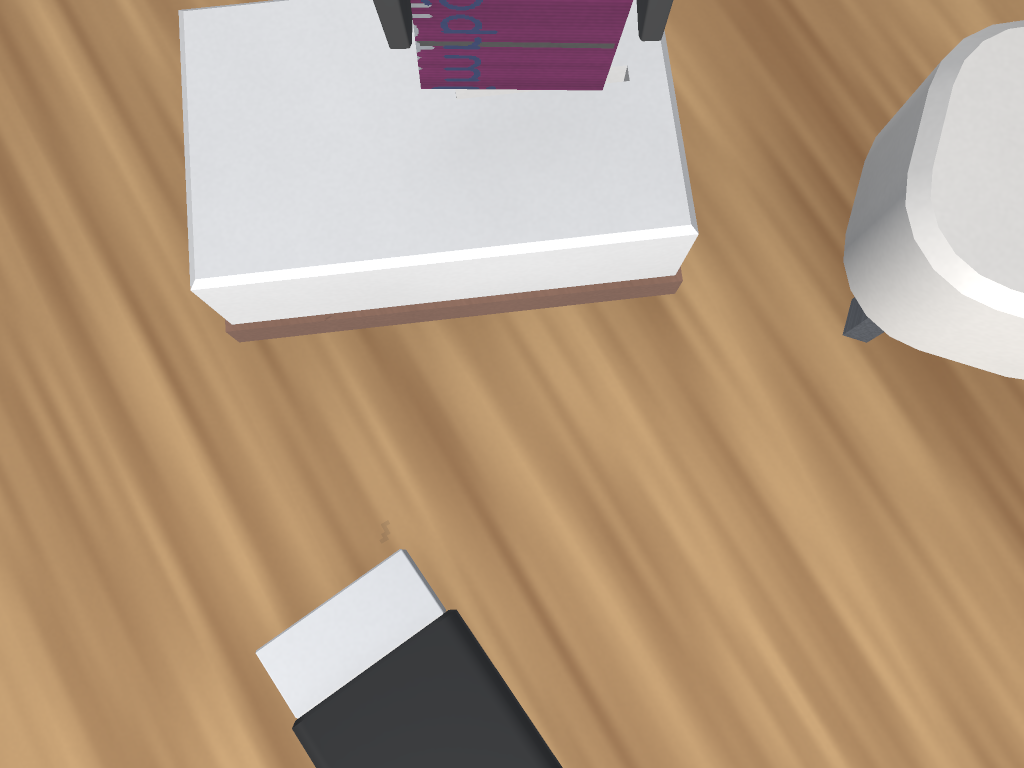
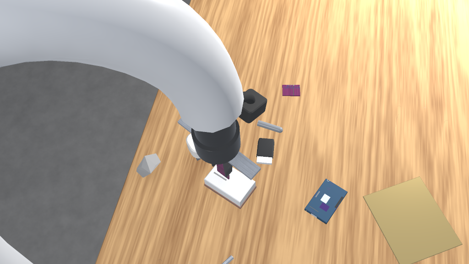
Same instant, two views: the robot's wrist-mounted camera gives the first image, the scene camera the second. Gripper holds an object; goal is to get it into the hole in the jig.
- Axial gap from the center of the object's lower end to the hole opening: 5.6 mm
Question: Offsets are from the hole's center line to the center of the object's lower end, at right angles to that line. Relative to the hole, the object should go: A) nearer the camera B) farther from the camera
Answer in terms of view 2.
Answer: B
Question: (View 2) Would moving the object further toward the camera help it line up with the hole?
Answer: No
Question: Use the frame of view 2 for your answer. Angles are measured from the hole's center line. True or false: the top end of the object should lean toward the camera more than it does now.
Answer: True
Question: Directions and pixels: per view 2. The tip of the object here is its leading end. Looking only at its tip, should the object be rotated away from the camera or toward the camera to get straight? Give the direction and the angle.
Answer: Away from the camera, 5°
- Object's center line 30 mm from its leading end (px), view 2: [222, 164]
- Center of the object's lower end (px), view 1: [512, 82]
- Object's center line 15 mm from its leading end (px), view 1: [518, 22]
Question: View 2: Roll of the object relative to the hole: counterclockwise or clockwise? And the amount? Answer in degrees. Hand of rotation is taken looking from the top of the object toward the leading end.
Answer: Clockwise, 6°
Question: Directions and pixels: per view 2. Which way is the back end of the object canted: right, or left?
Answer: It's canted right.
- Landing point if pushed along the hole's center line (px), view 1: [512, 104]
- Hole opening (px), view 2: [220, 176]
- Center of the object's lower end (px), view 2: [223, 174]
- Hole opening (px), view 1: [542, 82]
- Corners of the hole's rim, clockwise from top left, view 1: [454, 83], [627, 65], [629, 80], [456, 99]
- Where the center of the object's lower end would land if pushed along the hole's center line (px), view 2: [223, 176]
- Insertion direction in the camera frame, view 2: [0.03, 0.52, 0.86]
